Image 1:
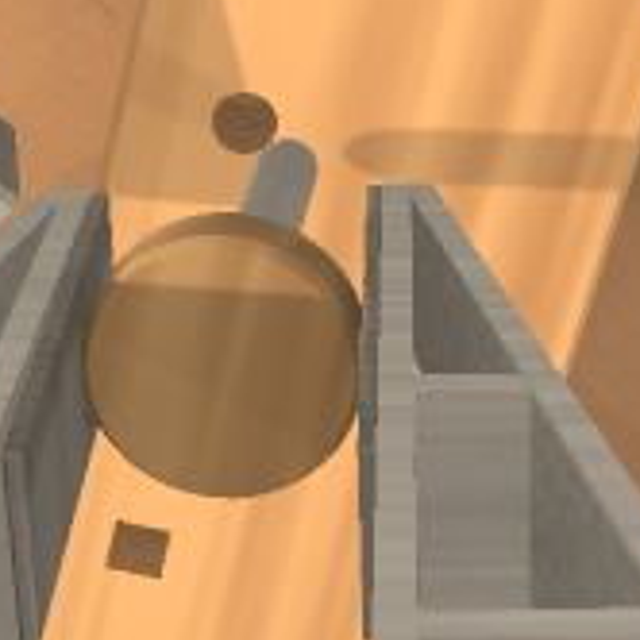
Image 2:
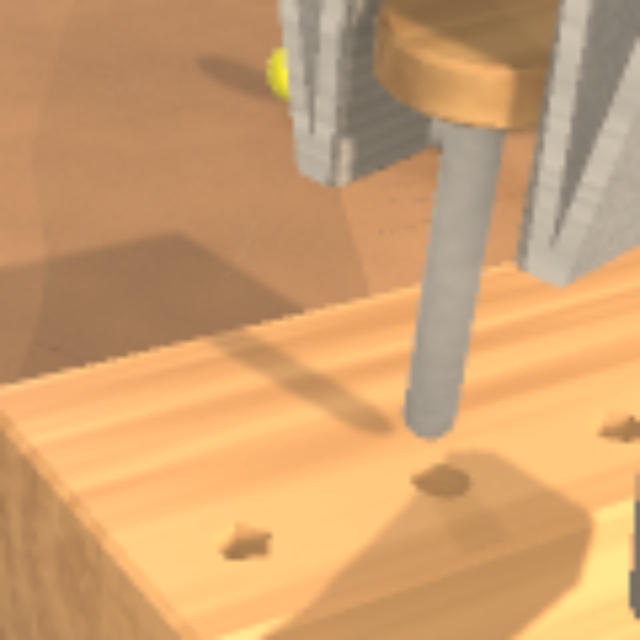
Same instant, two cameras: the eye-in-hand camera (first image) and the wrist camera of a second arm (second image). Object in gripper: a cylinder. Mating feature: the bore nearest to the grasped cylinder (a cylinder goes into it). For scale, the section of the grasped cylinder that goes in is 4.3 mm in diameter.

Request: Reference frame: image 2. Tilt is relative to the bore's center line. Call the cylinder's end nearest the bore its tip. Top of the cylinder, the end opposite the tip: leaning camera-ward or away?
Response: Camera-ward
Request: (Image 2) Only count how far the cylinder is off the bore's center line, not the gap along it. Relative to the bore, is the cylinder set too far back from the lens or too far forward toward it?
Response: Too far back from the lens, 3.6 mm.
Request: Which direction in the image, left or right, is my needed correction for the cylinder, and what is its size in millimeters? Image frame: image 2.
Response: Right, 1.7 mm
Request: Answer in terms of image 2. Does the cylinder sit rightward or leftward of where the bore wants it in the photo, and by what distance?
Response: Leftward, 1.7 mm
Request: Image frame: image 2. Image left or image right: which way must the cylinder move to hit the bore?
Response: Image right
